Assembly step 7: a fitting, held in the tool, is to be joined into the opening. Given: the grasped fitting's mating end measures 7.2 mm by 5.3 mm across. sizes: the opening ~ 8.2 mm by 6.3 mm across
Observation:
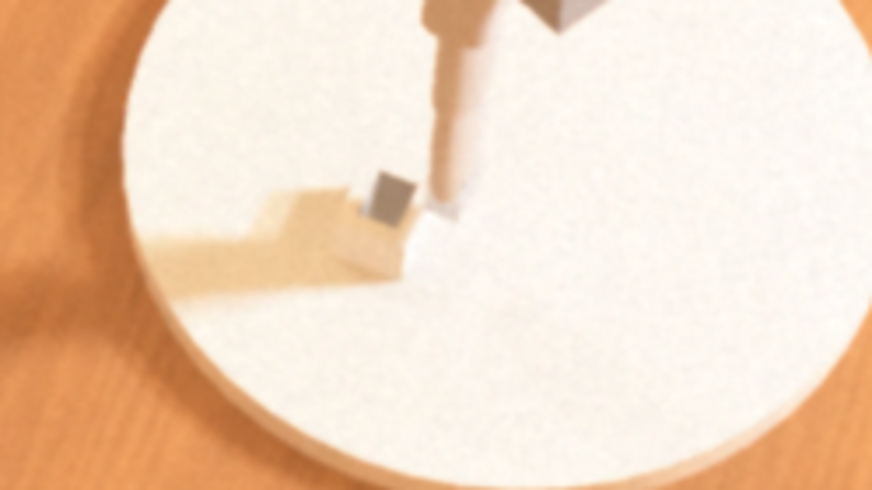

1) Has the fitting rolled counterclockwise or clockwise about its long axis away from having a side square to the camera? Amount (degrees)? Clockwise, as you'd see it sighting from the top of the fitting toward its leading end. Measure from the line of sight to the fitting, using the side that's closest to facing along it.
17.7° clockwise

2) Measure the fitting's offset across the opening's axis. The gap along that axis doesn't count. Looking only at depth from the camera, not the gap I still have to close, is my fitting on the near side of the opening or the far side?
It's on the near side.

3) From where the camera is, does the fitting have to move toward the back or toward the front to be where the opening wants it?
back

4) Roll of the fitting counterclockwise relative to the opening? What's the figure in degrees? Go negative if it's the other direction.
-0.7

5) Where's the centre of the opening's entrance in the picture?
(388, 199)

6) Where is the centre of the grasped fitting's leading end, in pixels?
(450, 198)

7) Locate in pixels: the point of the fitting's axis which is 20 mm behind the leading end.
(459, 118)

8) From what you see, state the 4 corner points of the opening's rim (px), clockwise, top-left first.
(379, 169), (420, 184), (397, 229), (356, 214)

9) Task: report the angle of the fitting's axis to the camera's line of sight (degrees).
32.9

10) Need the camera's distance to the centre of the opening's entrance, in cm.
61.4 cm

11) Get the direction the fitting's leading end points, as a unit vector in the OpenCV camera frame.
[0.00, 0.45, 0.89]

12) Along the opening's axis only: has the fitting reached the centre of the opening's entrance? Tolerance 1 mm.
No

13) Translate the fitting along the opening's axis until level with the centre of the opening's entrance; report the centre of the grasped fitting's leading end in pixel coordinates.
(448, 217)

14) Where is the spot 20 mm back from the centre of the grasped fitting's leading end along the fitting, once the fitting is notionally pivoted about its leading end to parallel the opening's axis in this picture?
(459, 118)

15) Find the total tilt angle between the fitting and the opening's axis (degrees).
0.0
